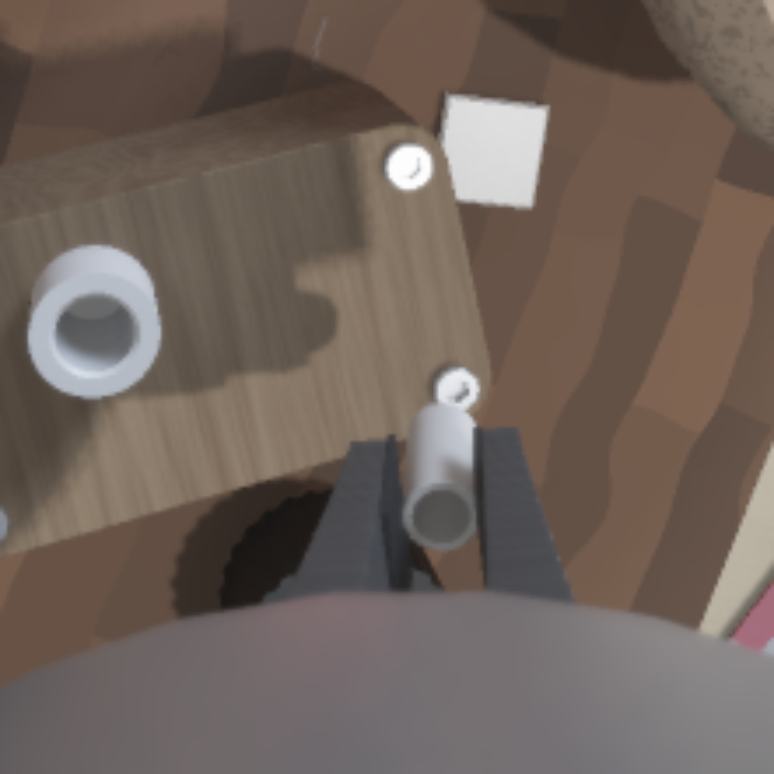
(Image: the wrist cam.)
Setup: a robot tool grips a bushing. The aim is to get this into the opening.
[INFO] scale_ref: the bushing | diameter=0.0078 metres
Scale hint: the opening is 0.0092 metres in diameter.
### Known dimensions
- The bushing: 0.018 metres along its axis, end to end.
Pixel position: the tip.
(442, 436)
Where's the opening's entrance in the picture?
(95, 335)
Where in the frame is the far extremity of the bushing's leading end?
(452, 467)
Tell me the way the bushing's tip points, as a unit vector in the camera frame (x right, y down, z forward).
[0.03, -0.21, 0.98]
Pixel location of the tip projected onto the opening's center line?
(98, 390)
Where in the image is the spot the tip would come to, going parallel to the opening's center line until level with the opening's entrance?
(407, 379)
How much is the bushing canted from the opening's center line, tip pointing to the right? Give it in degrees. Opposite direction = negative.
14
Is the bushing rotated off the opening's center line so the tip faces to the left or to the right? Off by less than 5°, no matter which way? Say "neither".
right
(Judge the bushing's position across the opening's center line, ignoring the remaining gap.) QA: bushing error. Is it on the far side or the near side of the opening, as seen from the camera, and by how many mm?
Far side, 19 mm
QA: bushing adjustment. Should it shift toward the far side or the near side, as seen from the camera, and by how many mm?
Near side, 19 mm
